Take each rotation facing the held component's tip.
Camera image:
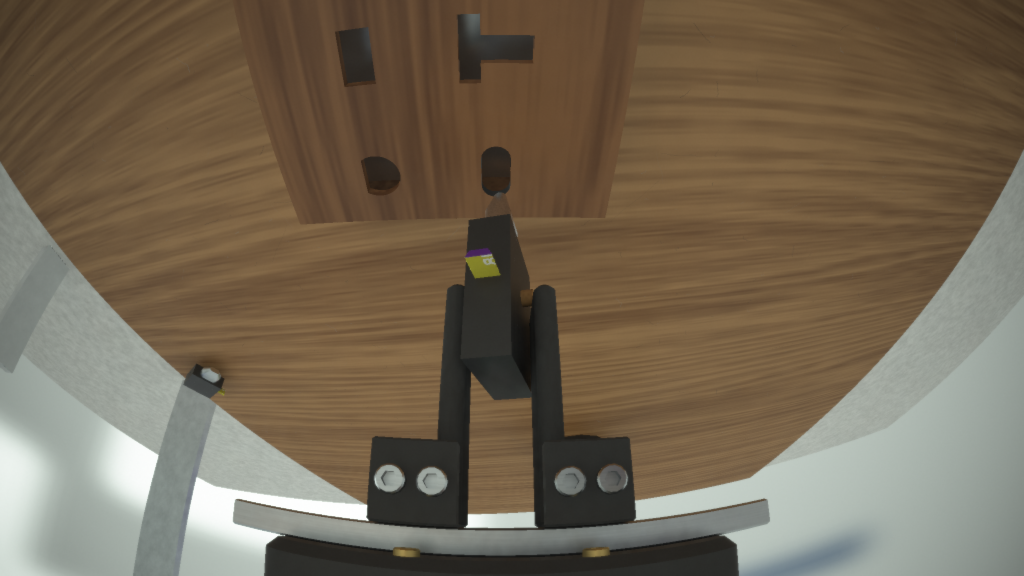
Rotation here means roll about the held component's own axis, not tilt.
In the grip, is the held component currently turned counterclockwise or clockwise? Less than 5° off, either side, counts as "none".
Clockwise
